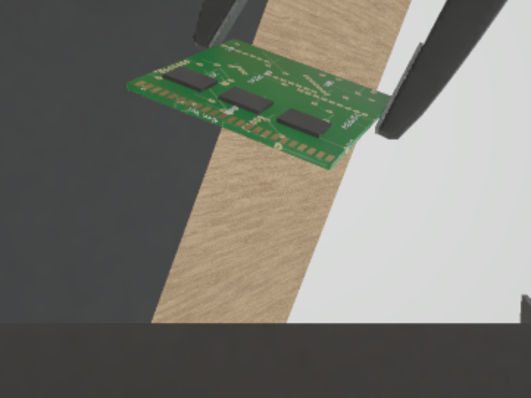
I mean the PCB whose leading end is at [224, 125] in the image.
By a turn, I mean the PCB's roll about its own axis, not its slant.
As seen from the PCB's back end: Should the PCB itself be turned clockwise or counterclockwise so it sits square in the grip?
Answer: counterclockwise
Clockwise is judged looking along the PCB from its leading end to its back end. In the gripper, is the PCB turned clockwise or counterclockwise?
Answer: counterclockwise
